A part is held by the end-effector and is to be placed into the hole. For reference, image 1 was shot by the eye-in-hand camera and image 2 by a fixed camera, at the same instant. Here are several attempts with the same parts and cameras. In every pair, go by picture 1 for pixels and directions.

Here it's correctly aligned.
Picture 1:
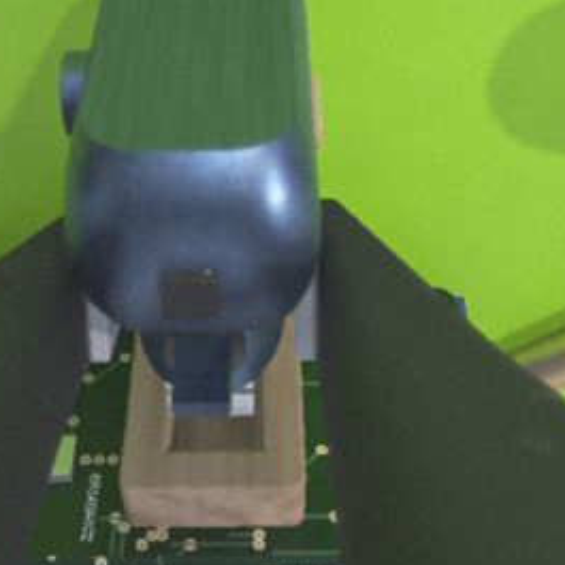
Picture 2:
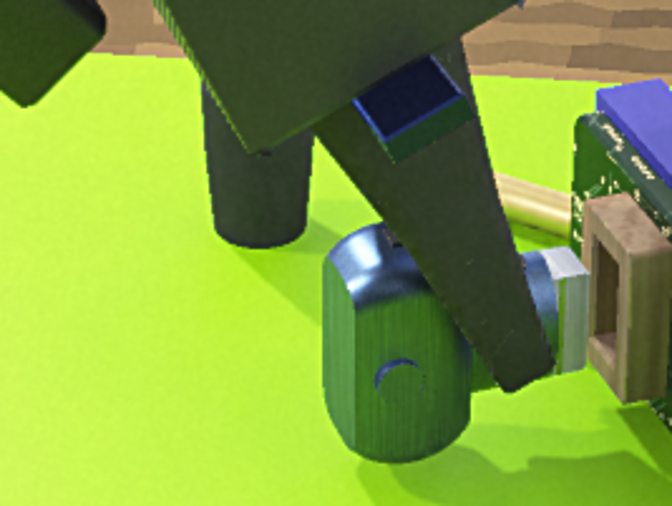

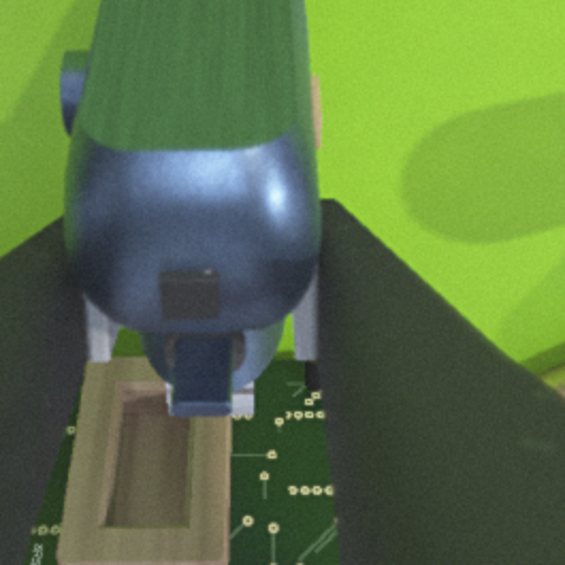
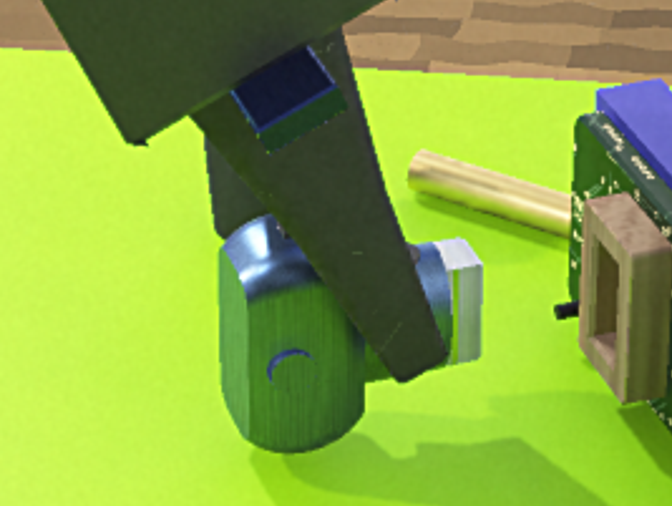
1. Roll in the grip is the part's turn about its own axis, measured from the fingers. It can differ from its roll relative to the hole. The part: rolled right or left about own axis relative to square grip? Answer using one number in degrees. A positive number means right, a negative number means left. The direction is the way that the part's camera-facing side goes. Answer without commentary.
0

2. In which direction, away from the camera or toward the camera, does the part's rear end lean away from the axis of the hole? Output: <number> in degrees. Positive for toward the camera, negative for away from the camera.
0

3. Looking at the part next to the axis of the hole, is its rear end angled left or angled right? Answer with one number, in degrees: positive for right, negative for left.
0

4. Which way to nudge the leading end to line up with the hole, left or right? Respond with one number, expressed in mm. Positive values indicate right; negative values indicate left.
-11
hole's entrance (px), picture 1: x=150, y=450

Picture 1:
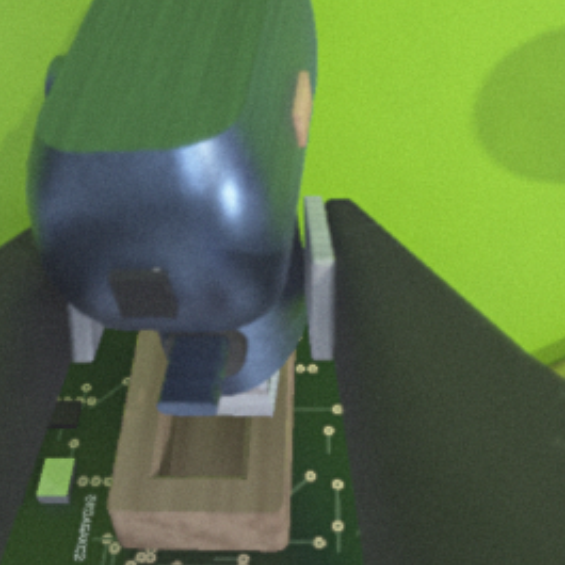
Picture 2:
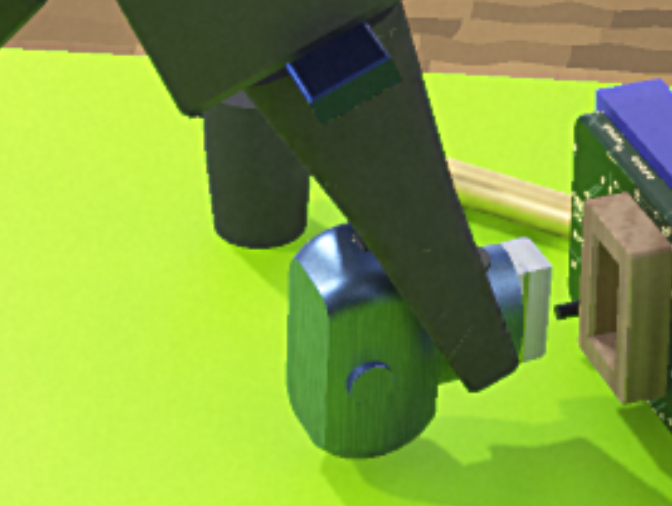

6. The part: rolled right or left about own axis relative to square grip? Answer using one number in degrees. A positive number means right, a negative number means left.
-8

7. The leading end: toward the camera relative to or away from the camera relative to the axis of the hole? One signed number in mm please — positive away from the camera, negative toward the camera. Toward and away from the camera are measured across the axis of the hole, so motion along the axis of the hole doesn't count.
-1

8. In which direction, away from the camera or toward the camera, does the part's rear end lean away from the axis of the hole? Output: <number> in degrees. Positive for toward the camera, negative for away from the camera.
-1

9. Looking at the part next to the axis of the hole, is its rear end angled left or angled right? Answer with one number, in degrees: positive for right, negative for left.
-5

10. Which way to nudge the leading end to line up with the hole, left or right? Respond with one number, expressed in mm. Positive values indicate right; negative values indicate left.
-7
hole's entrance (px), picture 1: x=207, y=399

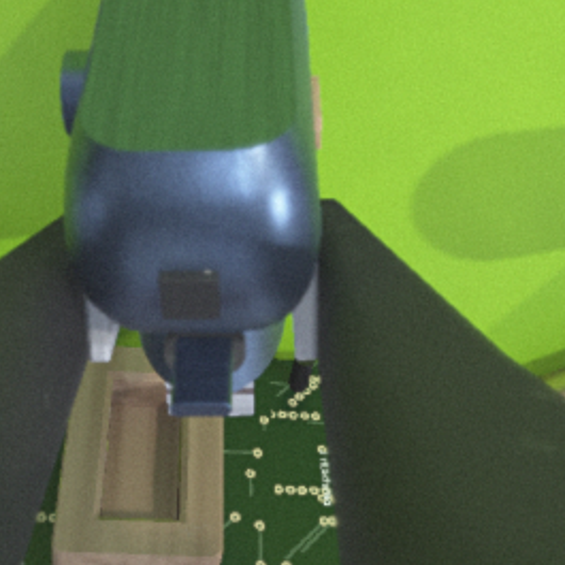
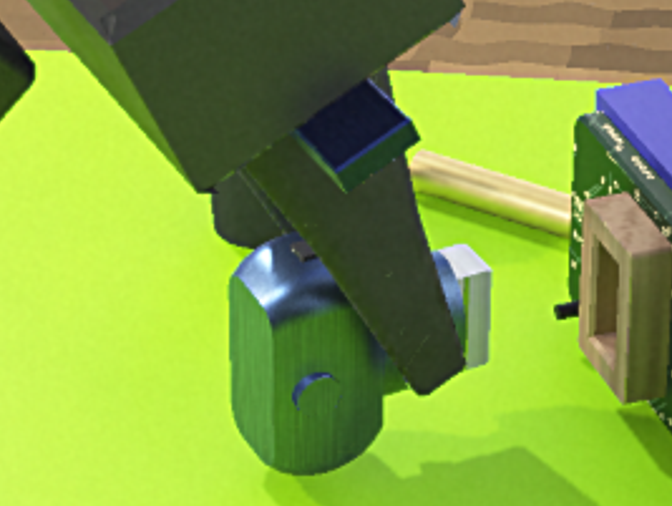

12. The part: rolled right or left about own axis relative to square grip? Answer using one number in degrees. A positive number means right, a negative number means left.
0

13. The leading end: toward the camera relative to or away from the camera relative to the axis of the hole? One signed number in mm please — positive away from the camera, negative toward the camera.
1

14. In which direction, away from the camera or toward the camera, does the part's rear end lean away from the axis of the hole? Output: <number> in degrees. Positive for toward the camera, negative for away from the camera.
0

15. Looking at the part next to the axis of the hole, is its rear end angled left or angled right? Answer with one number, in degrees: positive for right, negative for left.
-8

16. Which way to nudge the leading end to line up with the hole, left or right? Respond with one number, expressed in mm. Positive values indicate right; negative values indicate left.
-8
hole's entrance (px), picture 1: x=144, y=442

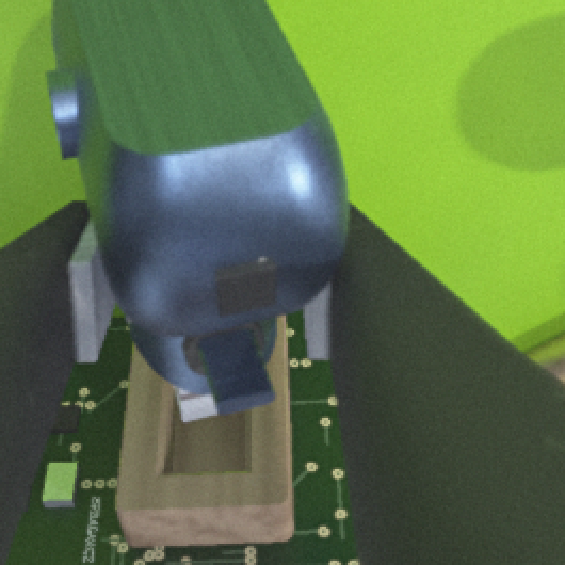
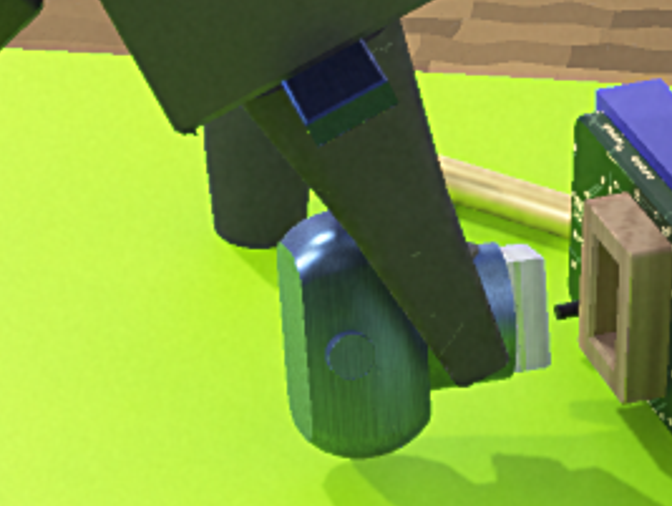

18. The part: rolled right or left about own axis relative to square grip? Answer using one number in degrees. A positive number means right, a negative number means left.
16

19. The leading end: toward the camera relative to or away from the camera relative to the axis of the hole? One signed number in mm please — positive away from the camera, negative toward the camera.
-2

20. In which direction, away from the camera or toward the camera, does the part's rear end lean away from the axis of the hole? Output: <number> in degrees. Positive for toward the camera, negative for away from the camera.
1

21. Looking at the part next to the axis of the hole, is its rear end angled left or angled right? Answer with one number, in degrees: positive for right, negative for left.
3

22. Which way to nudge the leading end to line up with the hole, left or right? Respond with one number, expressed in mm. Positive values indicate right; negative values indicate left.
-1
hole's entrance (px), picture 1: x=206, y=397
